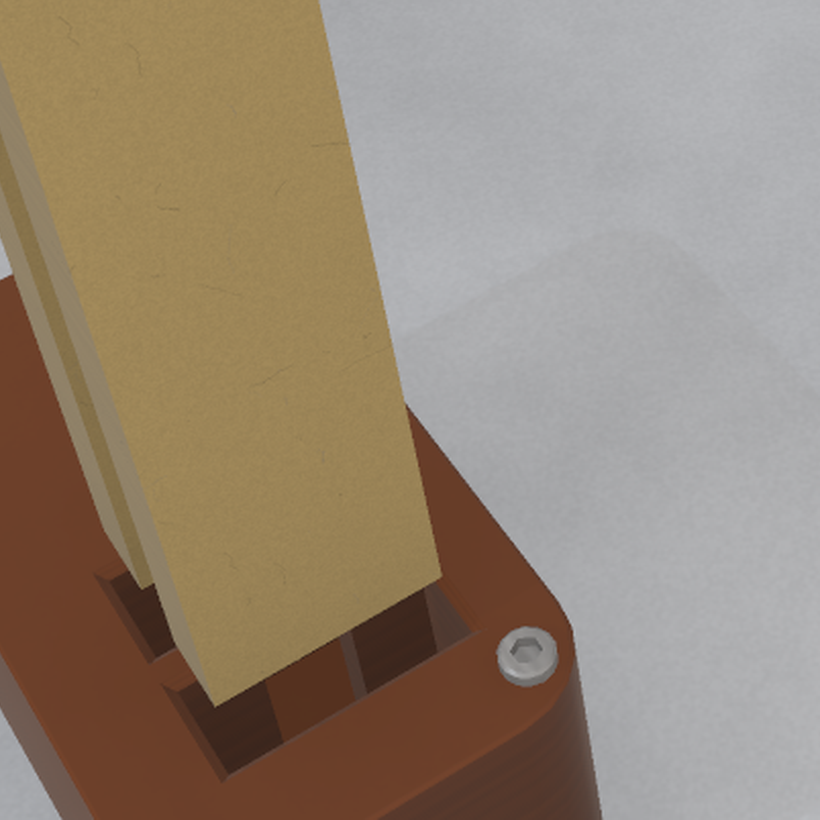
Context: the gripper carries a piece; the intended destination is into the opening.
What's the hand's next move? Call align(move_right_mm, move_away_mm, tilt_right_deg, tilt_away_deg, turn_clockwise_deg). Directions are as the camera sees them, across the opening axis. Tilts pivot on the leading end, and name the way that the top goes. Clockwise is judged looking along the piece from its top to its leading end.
align(0.2, 0.8, 0, 0, 0)
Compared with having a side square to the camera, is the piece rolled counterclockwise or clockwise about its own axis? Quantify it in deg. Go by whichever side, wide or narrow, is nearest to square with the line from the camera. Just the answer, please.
15° counterclockwise
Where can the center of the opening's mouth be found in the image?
(286, 600)
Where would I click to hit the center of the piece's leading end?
(270, 553)
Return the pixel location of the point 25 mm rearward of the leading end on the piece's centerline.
(219, 372)
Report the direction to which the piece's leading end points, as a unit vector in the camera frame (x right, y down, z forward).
[0.09, 0.72, 0.69]
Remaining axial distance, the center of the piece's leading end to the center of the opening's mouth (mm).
8.3 mm
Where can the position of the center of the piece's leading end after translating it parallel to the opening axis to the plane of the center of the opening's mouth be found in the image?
(286, 607)
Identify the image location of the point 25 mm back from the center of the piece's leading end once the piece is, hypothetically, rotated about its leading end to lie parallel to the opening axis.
(219, 372)
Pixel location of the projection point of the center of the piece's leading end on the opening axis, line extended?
(270, 545)
